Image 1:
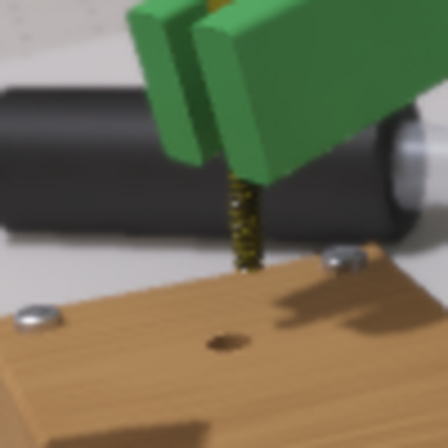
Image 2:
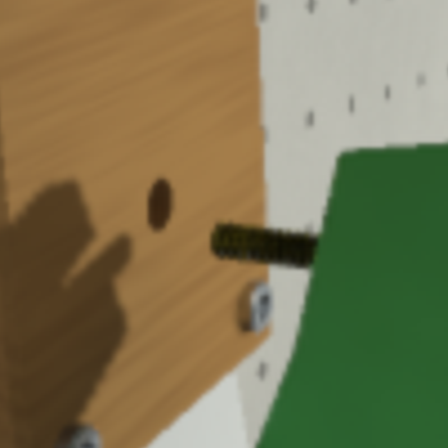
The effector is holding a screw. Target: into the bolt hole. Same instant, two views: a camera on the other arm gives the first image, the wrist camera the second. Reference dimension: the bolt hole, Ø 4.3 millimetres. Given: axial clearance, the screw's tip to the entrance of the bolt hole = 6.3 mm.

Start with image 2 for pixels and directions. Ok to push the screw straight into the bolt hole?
No. Swing the screw's back end 3 deg away from the viewer, pivoting on its tip. Shift the screw 2.2 mm toward the top of the picture and 2.4 mm away from the viewer. Then guide it straight in.

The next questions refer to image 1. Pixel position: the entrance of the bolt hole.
[229, 342]

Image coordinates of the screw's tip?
[249, 269]

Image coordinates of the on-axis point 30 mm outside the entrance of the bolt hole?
[194, 28]

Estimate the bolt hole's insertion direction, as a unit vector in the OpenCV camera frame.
[0.09, 0.96, 0.26]

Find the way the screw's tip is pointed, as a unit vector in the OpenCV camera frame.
[0.03, 0.97, 0.24]

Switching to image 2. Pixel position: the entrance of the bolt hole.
[160, 205]

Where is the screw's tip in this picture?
[218, 239]

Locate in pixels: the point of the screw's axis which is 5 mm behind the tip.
[277, 247]

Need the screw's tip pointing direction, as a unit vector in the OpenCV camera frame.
[-0.96, -0.12, 0.26]

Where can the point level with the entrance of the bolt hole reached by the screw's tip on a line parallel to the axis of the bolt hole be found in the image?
[143, 231]

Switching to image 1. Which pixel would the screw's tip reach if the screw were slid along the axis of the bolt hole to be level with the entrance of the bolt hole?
[255, 332]
